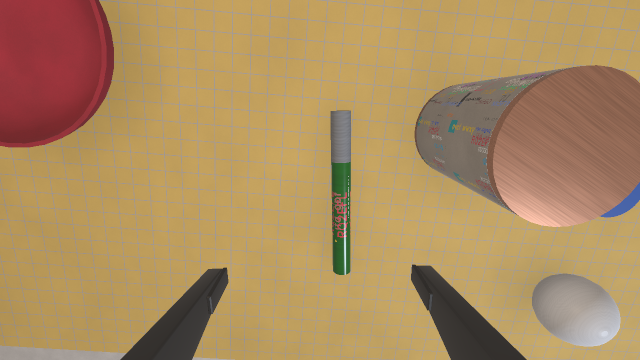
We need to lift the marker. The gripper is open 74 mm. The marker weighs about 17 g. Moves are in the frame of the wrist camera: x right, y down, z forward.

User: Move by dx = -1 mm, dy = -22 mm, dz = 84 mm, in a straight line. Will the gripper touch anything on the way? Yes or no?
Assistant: No
